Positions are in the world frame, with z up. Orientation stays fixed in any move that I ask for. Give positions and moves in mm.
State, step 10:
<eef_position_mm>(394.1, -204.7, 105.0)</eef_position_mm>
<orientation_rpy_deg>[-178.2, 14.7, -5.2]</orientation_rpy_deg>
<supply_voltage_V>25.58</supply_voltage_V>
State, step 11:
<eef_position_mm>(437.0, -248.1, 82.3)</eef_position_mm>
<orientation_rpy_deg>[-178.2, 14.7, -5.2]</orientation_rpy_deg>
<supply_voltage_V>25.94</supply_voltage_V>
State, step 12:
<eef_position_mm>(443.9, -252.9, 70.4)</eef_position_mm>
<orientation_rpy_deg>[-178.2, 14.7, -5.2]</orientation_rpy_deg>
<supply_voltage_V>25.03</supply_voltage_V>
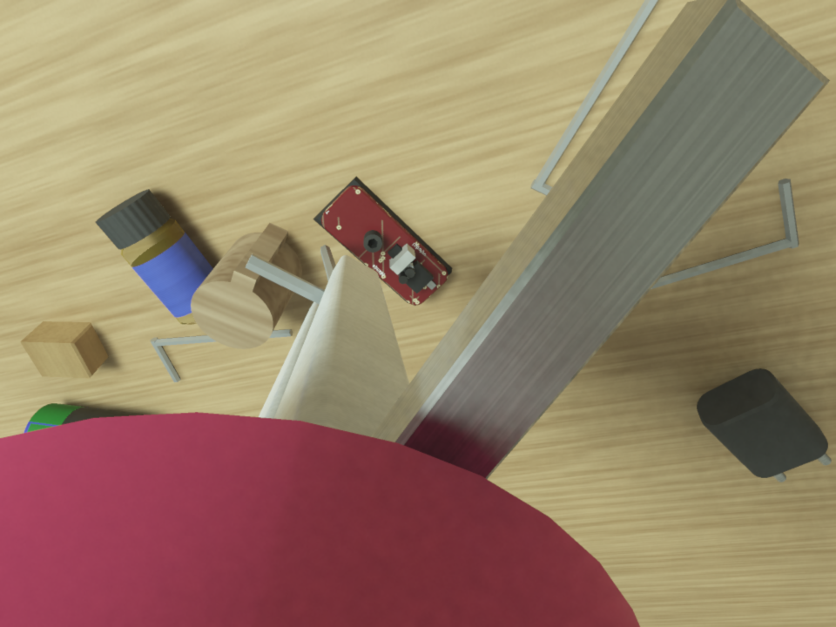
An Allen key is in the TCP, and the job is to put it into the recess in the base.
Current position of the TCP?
(443.9, -252.9, 70.4)

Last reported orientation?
[-178.2, 14.7, -5.2]
